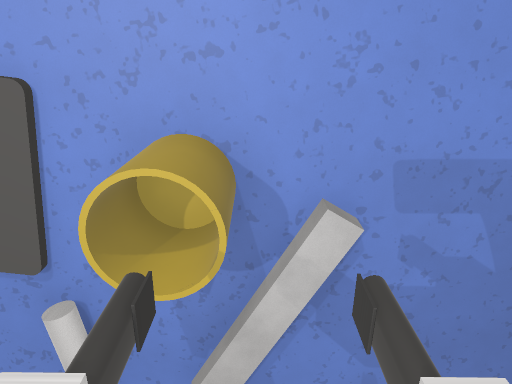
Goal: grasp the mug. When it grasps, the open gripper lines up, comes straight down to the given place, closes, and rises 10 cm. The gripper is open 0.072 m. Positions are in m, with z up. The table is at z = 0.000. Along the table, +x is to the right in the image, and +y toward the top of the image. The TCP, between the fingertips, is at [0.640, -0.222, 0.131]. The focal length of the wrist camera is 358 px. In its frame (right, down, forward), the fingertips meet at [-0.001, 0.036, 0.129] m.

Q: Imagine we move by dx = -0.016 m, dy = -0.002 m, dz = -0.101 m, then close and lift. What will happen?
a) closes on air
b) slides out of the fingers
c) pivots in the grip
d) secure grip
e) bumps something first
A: d

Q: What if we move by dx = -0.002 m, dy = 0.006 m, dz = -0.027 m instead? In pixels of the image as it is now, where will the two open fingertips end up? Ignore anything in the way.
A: [163, 242] and [333, 244]

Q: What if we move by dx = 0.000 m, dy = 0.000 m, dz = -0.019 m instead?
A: [166, 264] and [342, 266]
